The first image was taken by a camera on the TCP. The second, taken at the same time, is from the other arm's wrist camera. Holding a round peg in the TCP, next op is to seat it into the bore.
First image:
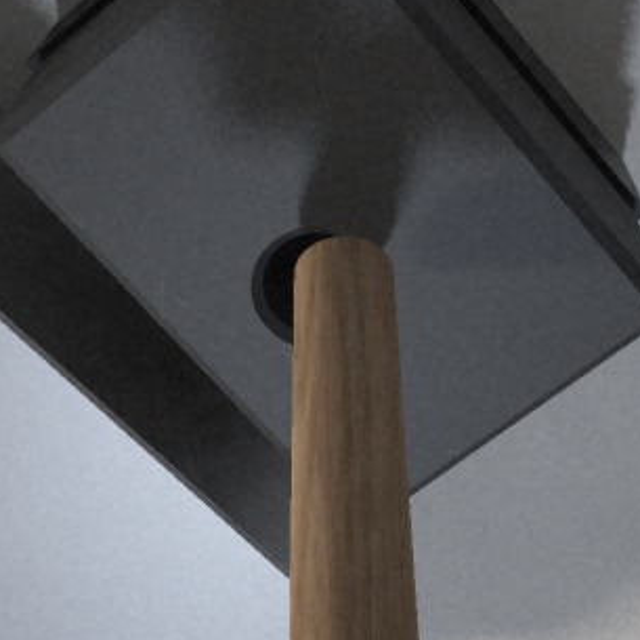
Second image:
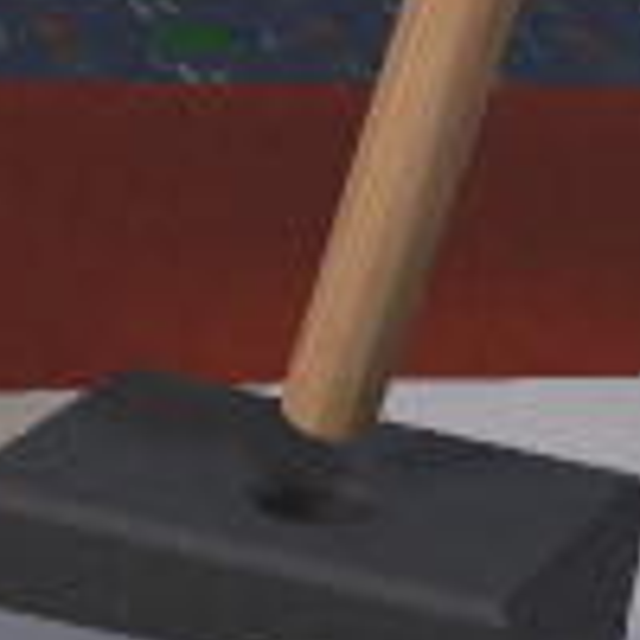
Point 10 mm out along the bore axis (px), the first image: (314, 330)
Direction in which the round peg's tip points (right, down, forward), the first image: [0.01, -0.58, 0.82]
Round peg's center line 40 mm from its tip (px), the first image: (353, 600)
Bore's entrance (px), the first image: (318, 289)
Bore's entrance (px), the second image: (316, 499)

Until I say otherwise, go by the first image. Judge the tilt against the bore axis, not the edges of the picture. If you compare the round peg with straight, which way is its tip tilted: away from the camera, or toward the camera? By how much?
Toward the camera, 15.9 degrees
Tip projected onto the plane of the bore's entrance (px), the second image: (319, 479)

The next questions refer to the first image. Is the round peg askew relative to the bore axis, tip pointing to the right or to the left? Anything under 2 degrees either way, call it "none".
Left

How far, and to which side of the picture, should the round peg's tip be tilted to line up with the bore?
2.9° to the right

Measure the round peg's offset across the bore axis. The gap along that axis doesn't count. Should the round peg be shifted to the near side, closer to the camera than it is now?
No

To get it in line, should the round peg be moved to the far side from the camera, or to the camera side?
To the far side from the camera, 5.0 mm.
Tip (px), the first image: (344, 275)
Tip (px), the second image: (328, 411)
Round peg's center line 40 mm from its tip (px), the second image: (448, 41)
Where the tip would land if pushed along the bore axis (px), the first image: (345, 247)
